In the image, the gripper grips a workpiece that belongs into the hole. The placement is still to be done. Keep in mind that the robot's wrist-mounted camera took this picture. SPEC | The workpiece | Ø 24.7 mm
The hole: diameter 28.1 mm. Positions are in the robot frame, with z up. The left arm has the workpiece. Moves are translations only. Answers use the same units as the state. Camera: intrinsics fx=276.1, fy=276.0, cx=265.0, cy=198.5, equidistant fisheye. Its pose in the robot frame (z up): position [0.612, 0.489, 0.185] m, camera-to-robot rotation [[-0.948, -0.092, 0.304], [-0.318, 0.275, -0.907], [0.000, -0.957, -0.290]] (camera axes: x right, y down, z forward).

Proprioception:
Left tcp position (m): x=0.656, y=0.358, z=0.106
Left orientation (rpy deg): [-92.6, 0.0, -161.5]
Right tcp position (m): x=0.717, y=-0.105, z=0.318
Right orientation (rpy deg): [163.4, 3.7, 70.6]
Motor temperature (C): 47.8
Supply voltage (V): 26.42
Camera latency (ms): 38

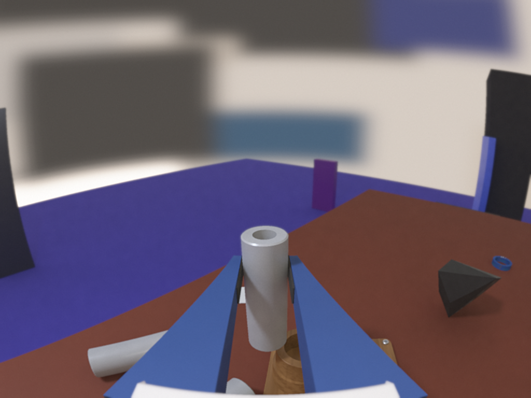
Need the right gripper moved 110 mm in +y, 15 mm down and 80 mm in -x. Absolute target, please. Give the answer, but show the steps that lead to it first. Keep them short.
Now at x=0.717, y=-0.105, z=0.318
Move by x=-0.080, y=0.110, z=-0.015
x: 0.717 - 0.080 = 0.637
y: -0.105 + 0.110 = 0.005
z: 0.318 - 0.015 = 0.303
=> x=0.637, y=0.005, z=0.303
